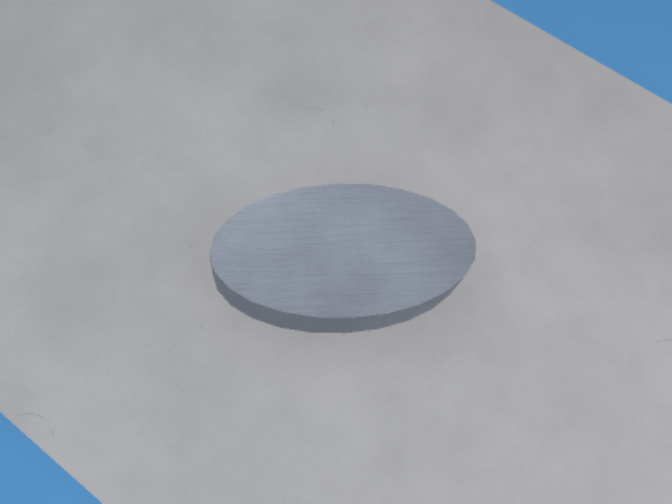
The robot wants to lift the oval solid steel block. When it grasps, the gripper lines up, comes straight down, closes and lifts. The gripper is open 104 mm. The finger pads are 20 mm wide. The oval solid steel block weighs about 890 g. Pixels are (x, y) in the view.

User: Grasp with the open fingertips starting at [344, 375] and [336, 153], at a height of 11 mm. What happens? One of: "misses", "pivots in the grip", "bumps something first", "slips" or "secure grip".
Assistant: secure grip
